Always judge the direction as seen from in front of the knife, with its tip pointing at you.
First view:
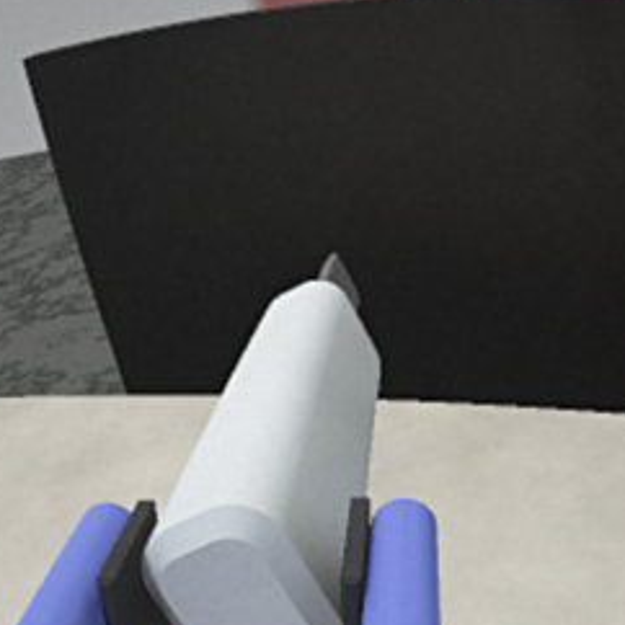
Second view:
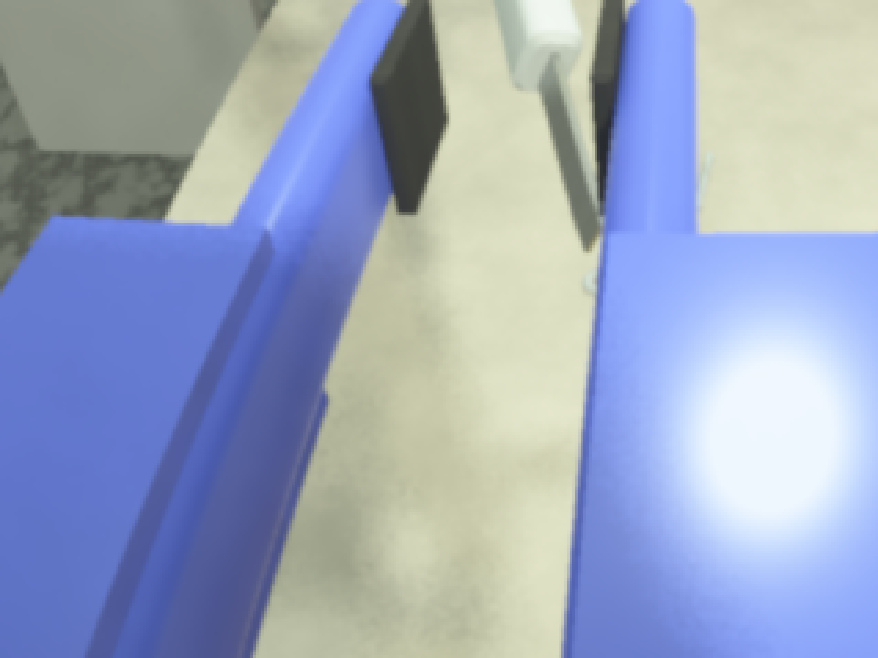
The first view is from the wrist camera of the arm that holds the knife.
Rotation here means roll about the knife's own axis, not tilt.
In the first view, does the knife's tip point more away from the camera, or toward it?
Away

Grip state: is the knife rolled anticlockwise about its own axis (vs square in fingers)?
No

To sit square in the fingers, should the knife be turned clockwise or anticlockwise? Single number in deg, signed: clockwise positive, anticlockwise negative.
-26
